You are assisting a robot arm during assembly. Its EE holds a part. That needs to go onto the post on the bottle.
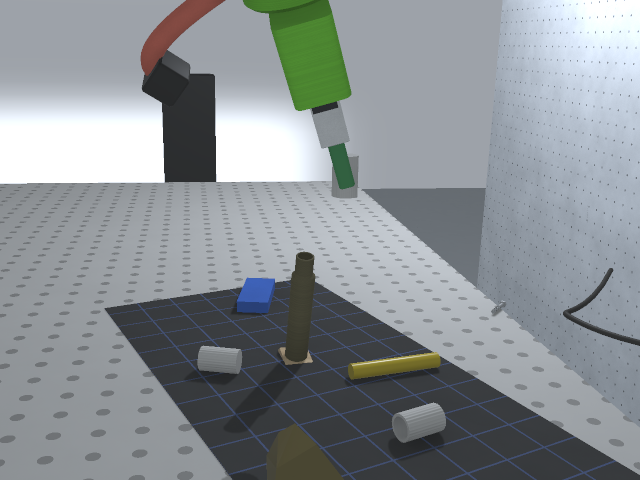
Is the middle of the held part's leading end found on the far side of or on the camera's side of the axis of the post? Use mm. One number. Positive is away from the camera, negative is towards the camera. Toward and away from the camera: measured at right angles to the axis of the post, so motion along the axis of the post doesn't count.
+11.5
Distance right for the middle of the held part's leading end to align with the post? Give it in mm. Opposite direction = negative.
-25.3
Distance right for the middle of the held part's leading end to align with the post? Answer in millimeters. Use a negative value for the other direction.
-25.3
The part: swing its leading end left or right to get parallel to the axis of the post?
Left
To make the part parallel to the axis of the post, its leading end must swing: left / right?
Left
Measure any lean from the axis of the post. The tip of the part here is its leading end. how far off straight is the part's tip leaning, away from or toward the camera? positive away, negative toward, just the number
-13°
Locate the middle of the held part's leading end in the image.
(344, 196)
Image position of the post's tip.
(305, 256)
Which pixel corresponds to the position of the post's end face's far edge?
(305, 251)
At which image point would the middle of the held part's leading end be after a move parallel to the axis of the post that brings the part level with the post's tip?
(337, 252)
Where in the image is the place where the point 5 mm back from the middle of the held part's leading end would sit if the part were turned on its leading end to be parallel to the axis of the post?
(345, 190)
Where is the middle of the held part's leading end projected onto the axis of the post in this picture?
(310, 198)
